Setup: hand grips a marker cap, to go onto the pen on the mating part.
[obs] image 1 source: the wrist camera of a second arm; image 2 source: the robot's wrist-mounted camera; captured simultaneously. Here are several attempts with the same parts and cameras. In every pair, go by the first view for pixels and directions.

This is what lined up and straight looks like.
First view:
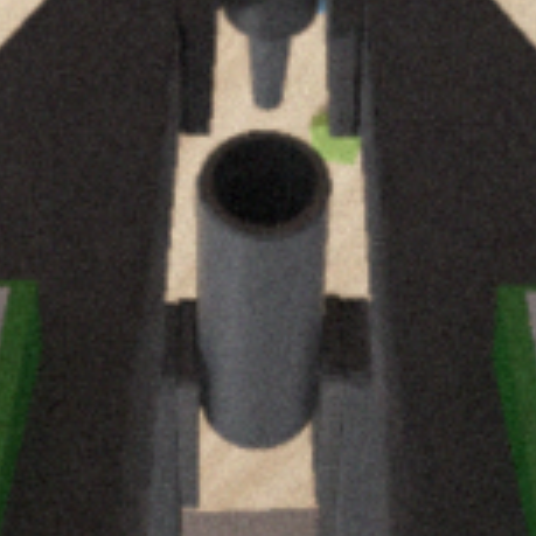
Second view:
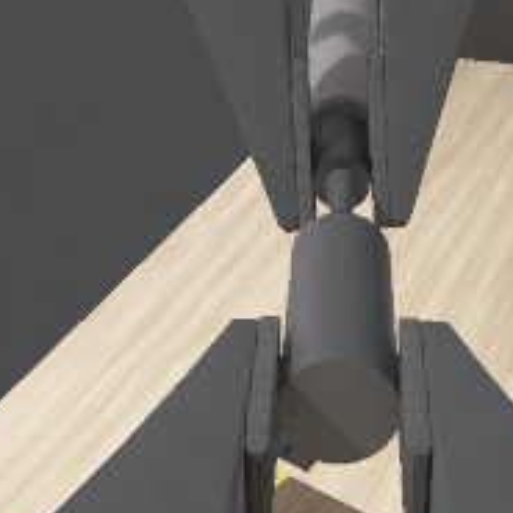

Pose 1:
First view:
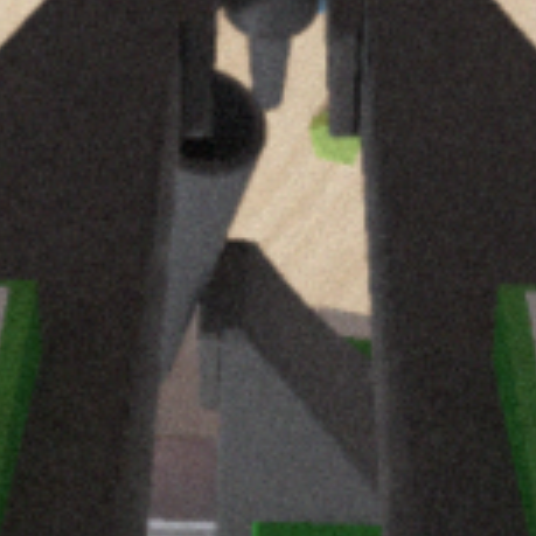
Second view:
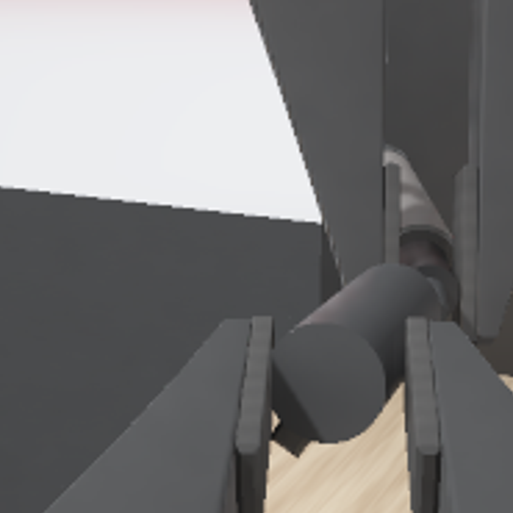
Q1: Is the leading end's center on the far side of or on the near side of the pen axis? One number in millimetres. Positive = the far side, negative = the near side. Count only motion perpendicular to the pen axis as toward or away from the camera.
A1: 0

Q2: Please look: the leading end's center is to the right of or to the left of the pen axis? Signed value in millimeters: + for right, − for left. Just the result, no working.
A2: -5

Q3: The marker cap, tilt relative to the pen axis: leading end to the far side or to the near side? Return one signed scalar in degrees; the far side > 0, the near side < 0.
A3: 0.7

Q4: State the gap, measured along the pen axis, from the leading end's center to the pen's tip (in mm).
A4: 1 mm

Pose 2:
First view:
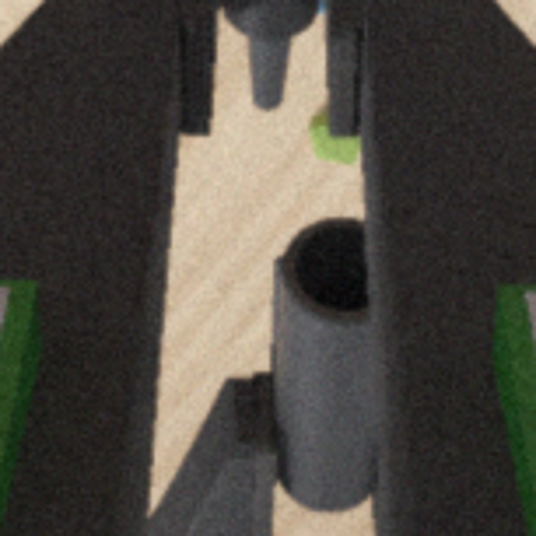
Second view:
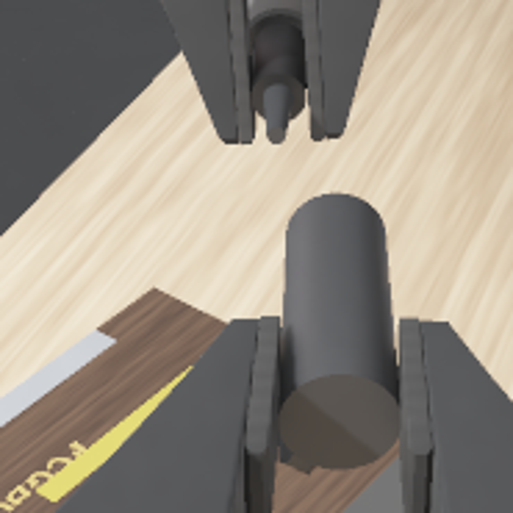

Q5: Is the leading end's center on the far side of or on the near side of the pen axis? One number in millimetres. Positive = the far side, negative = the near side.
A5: 1

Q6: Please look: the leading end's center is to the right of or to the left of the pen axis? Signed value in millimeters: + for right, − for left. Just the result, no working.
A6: 6

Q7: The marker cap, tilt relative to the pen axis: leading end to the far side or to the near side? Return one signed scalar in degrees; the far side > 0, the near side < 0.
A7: 0.0

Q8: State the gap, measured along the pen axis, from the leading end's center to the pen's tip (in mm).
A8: 21 mm

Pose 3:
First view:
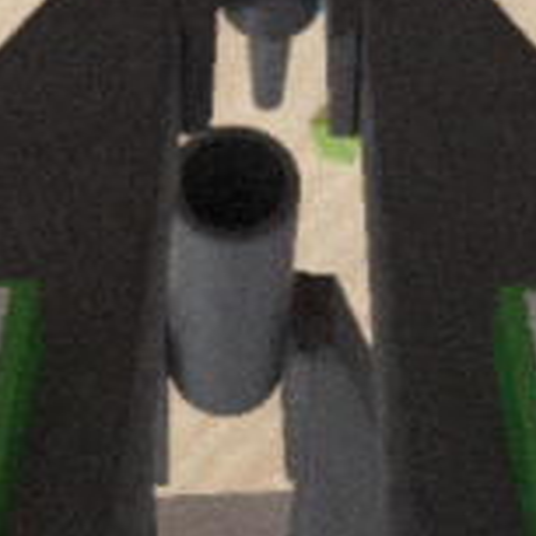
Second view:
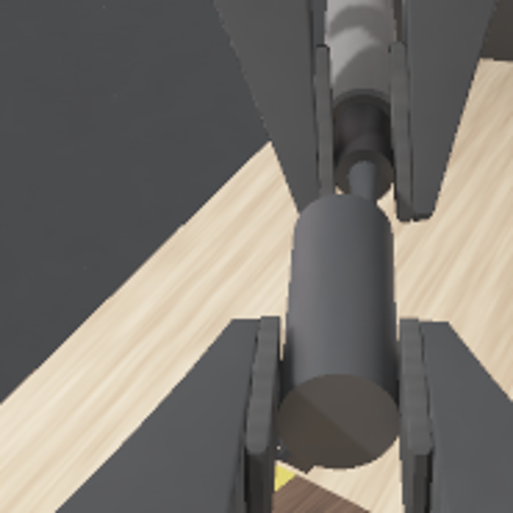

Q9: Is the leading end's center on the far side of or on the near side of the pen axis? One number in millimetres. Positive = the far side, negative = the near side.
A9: -1

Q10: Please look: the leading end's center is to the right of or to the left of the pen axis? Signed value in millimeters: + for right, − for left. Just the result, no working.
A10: -2

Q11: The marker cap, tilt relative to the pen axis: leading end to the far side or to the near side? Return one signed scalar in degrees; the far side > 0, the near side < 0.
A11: -6.6

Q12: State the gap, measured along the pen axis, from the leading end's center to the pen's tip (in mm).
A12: 8 mm

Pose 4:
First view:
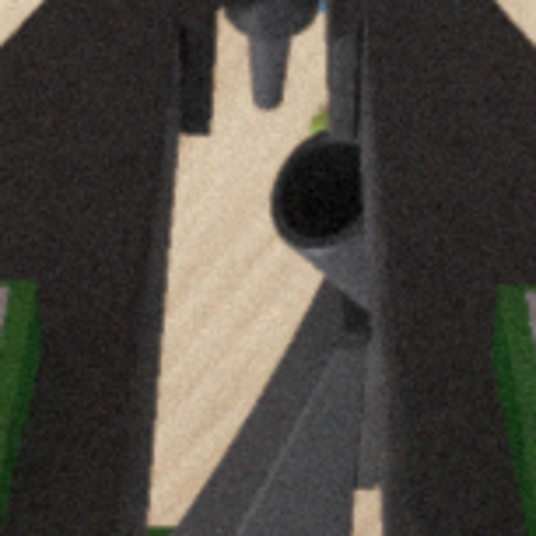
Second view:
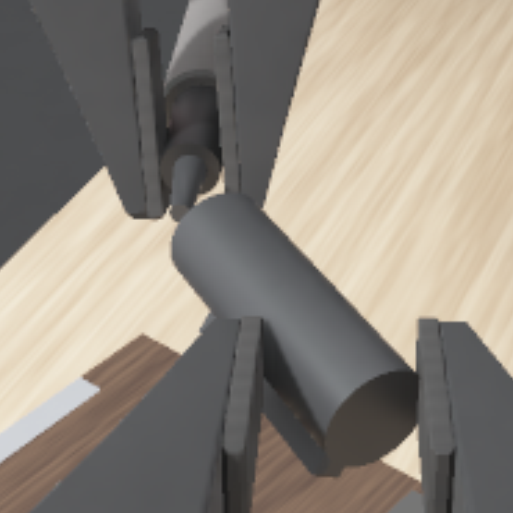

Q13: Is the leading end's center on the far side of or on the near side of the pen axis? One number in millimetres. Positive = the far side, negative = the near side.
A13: -1

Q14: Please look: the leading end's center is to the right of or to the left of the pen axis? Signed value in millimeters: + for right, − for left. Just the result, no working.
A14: 5

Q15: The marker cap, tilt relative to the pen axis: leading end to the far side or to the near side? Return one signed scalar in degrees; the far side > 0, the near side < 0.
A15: -10.4

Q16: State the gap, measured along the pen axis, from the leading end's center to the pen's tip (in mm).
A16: 8 mm
